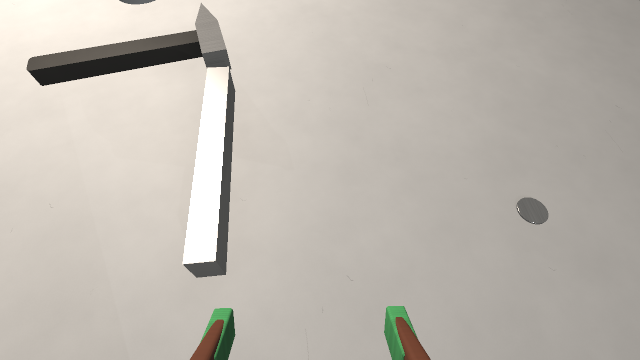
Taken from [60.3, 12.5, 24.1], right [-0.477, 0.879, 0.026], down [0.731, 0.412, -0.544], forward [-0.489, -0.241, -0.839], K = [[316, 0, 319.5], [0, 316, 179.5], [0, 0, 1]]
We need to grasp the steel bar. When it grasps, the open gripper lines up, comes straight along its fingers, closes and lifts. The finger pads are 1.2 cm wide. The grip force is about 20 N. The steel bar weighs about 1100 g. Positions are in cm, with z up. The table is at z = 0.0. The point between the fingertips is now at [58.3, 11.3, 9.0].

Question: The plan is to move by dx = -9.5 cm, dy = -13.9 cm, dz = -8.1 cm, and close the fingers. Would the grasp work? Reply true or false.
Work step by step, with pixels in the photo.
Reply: Open fingertips: [191, 157] and [265, 157]
Their height above the table: 0.9 cm
Way in: clear.
The fingers overlap it by 4.2 cm from their tips.
Width at the pads: 2.2 cm
Once gripped, the pads press on it head-on.
Weight: about 1100 g
Center of mass: [215, 156]
The pads can hold that.
Answer: true
